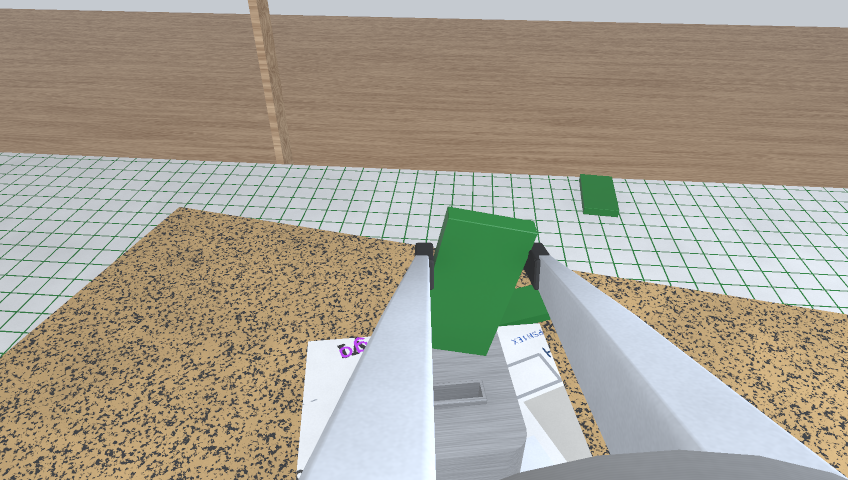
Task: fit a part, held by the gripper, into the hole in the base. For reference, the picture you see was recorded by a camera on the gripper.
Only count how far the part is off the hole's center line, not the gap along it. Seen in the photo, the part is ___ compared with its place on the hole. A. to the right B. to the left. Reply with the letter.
A

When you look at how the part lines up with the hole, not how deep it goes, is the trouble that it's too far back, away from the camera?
Yes

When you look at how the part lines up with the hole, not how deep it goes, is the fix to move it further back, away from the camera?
No

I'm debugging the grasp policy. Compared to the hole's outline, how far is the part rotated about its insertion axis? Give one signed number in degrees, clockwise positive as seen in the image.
6°

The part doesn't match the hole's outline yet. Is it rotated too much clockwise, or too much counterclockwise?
It's rotated too much clockwise.

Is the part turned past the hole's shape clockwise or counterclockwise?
clockwise

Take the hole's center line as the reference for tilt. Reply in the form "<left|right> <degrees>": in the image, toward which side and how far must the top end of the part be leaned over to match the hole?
left 12
